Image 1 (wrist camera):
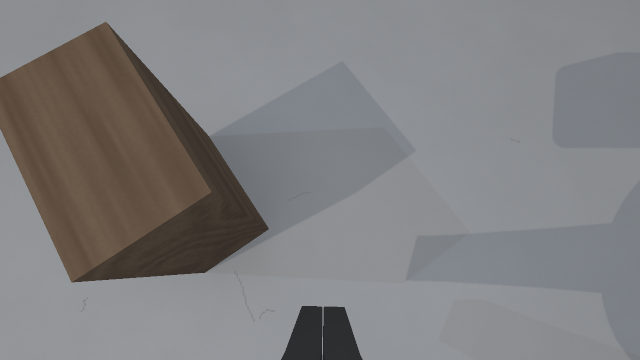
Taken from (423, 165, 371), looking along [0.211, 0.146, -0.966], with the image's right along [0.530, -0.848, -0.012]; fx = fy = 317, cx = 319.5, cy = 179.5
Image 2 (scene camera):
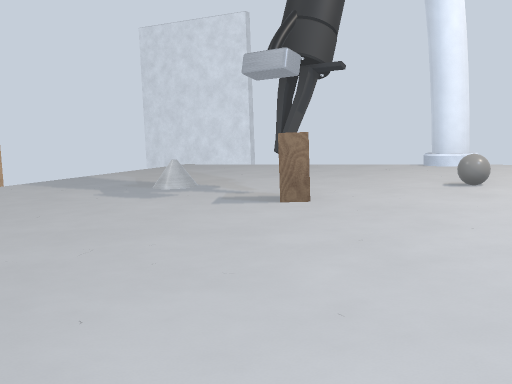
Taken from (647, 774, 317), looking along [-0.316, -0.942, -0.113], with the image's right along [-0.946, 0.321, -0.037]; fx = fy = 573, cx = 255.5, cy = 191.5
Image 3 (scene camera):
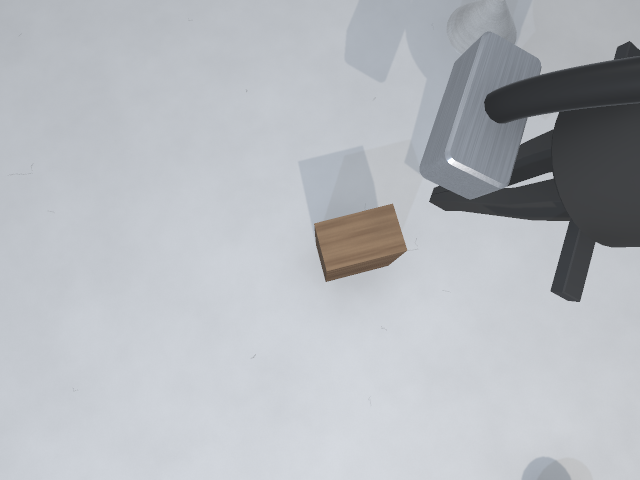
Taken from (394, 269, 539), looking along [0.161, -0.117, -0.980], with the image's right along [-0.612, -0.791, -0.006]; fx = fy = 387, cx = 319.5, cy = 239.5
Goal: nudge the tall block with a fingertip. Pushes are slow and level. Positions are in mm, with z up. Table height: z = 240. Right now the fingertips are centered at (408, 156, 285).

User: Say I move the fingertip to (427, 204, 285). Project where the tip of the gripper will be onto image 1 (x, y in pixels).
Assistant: (217, 174)

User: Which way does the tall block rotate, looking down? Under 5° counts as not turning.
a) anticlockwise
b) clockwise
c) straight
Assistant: a

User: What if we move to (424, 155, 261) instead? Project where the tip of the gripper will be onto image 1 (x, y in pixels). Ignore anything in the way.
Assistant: (350, 276)
